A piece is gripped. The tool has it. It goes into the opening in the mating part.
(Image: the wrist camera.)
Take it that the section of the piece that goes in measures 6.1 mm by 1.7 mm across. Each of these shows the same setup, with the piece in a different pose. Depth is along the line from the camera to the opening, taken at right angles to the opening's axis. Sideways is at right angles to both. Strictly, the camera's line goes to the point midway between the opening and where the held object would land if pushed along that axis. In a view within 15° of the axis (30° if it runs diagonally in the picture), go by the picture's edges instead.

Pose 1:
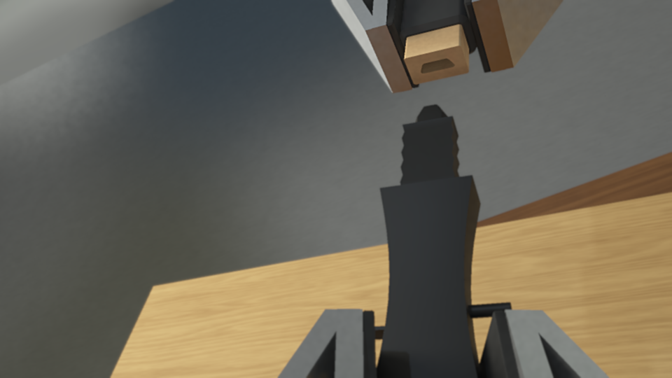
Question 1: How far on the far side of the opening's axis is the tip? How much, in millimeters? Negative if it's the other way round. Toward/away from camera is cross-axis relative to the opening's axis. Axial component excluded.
-2.0
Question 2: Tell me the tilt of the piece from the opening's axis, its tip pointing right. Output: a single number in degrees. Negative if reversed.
-2.6
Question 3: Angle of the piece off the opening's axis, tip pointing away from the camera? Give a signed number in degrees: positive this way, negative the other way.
-2.4
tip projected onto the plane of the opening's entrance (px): (433, 57)
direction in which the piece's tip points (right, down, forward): [0.09, -0.80, 0.59]
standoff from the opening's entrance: 14.0 mm

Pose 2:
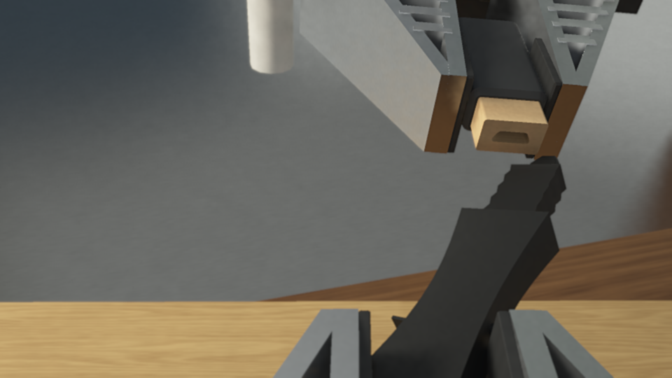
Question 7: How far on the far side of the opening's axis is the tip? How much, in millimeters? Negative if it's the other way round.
6.7
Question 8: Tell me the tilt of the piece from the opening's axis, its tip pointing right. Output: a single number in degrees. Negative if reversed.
28.6
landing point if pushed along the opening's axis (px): (547, 154)
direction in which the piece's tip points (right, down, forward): [0.53, -0.61, 0.60]
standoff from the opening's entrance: 0.8 mm

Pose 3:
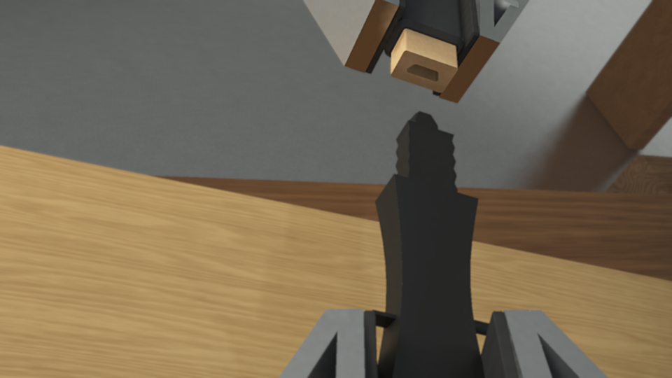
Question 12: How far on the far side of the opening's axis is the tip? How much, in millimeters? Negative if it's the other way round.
0.3
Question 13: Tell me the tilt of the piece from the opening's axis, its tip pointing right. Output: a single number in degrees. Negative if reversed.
0.1
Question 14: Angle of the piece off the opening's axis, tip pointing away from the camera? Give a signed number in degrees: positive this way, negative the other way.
0.2
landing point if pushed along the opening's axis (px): (423, 73)
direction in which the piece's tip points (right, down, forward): [0.07, -0.78, 0.62]
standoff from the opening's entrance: 11.4 mm
